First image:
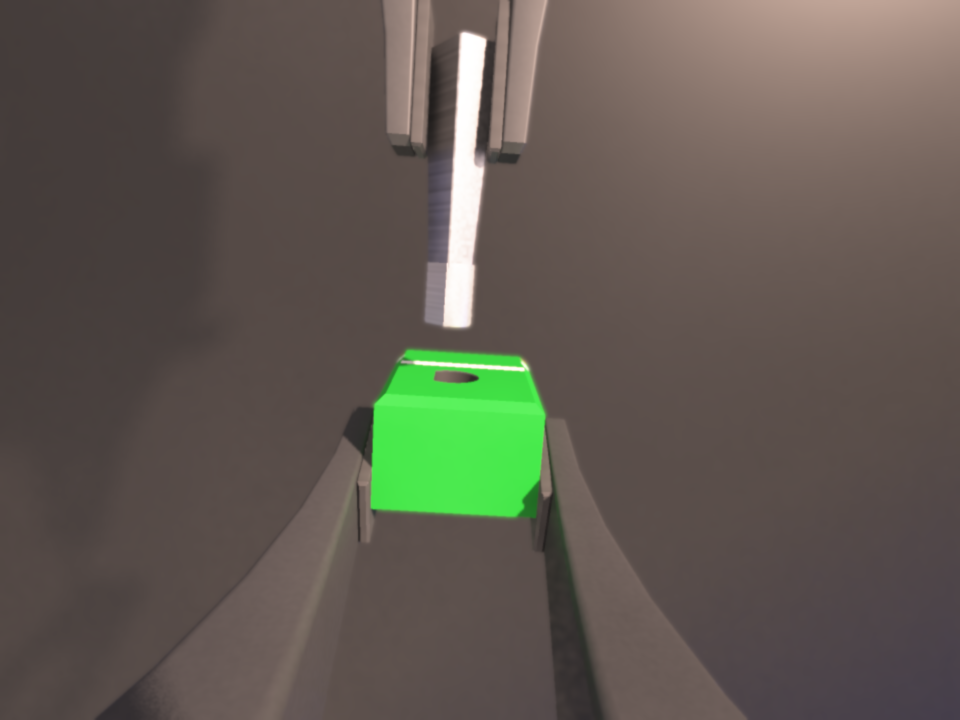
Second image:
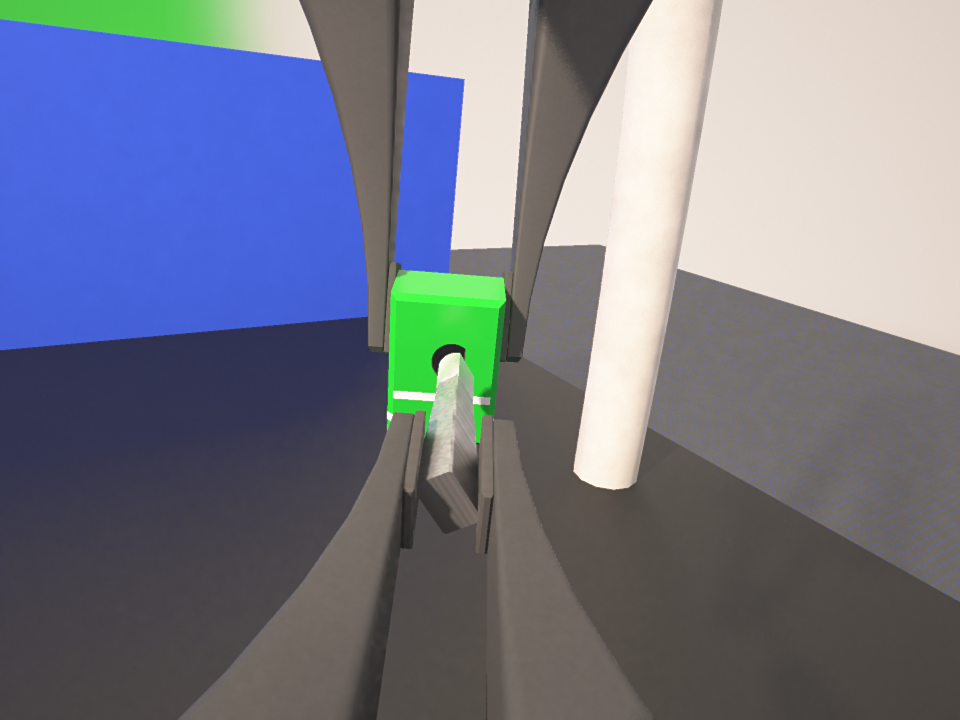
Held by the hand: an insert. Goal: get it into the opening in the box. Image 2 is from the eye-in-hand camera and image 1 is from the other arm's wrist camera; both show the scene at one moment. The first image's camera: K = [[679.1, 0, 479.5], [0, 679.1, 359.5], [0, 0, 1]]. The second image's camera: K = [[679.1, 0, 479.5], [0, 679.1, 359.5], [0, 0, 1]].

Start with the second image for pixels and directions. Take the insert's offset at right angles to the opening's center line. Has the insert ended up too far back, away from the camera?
No
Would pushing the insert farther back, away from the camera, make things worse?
No
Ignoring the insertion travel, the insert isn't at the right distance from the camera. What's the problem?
It's too close to the camera.
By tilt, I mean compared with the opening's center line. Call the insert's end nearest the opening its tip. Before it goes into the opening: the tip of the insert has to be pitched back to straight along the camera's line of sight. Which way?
Away from the lens
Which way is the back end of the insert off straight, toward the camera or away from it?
Away from the camera, by 4°.
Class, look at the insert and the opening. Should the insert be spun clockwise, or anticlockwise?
clockwise
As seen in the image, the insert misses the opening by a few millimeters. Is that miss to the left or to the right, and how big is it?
To the right, 1 mm
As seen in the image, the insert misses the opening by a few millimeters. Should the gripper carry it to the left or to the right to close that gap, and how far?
To the left, 1 mm
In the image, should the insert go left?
Yes
